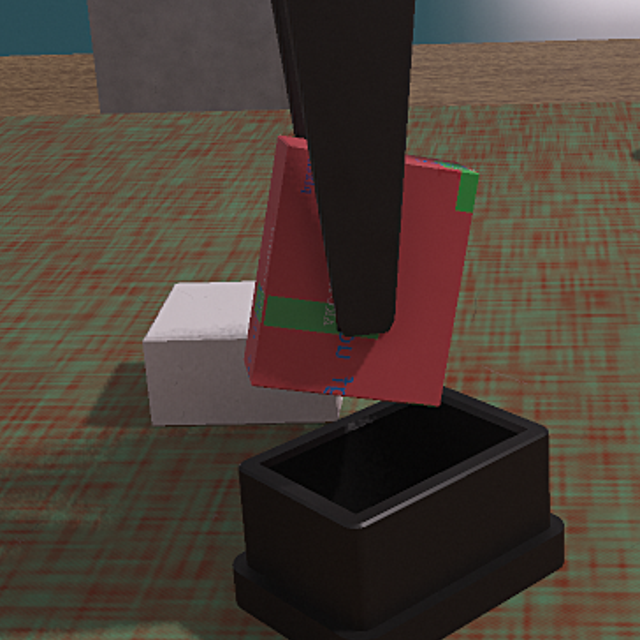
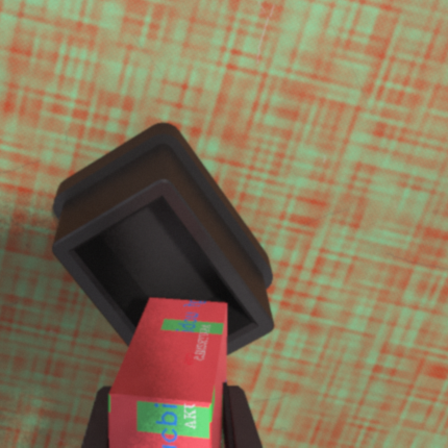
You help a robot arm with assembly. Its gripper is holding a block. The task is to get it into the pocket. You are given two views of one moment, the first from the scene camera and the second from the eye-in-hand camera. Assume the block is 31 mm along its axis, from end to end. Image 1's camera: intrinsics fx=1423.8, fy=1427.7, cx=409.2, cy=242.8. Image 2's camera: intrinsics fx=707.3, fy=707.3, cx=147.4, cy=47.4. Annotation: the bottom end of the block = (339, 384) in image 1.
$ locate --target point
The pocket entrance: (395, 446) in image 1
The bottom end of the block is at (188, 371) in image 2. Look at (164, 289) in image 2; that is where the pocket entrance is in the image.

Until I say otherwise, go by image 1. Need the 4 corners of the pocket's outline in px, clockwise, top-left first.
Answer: (266, 463), (428, 391), (520, 429), (356, 510)
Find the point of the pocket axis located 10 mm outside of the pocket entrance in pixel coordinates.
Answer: (392, 380)
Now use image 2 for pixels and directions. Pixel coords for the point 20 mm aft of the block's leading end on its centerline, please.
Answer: (171, 442)
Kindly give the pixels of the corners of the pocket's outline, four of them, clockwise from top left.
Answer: (73, 252), (161, 200), (253, 325), (168, 371)
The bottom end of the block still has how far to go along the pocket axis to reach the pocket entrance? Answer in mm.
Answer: 12.1 mm
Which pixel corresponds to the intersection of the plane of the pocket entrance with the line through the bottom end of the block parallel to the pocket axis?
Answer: (185, 324)
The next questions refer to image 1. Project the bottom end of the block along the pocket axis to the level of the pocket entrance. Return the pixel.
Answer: (344, 465)
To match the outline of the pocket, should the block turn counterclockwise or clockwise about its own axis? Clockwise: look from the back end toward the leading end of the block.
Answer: counterclockwise
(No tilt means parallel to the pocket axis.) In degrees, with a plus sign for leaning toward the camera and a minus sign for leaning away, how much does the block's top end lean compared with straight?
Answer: -10°
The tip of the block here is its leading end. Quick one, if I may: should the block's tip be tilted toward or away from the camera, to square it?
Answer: Away
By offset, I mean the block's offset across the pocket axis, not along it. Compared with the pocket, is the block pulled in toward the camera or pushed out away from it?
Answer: Pulled in
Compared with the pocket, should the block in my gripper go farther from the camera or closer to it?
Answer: It should go farther from the camera.
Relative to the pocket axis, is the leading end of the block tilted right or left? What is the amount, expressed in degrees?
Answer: left, 13°
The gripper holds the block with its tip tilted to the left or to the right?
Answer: The tip is tilted to the left.
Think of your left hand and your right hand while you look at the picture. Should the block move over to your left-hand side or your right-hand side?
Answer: It should move over to the right-hand side.
